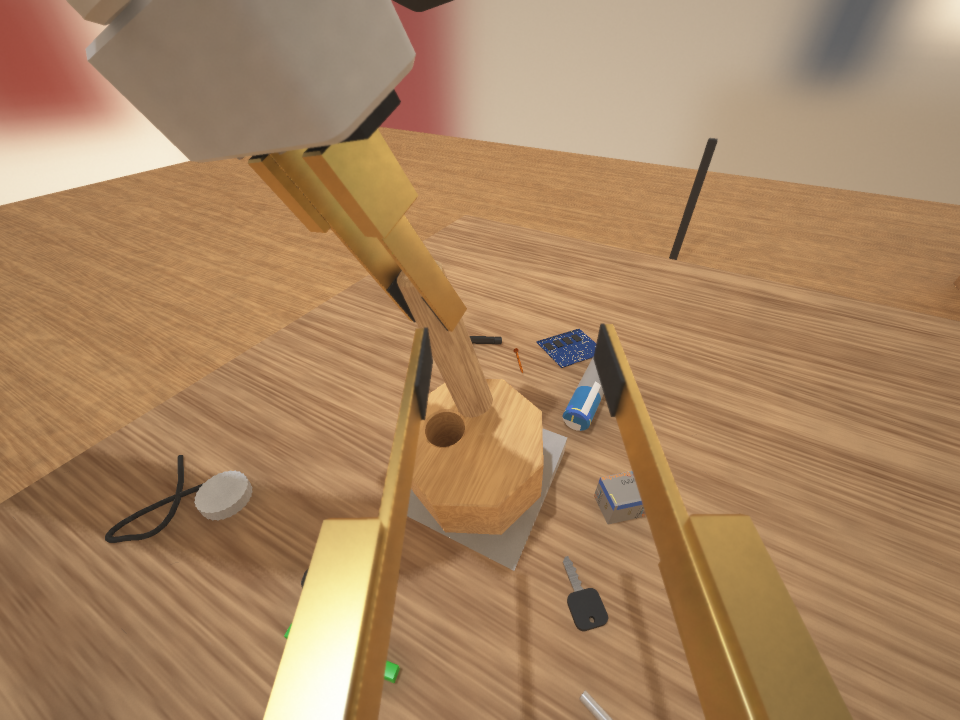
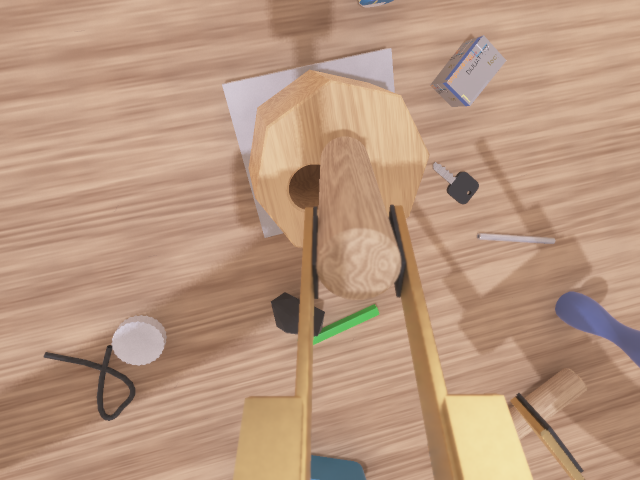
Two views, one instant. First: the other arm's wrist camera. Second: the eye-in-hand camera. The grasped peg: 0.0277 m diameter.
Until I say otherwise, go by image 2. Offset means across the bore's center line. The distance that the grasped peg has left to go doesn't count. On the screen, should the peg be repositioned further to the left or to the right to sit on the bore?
It should be repositioned further to the left.
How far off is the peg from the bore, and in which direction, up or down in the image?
23 mm up
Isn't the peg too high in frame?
Yes
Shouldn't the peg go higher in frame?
No
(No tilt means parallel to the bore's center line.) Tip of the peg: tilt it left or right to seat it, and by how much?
Left by 14°
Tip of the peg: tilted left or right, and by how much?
Right by 14°
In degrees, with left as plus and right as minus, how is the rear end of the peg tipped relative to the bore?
+14°
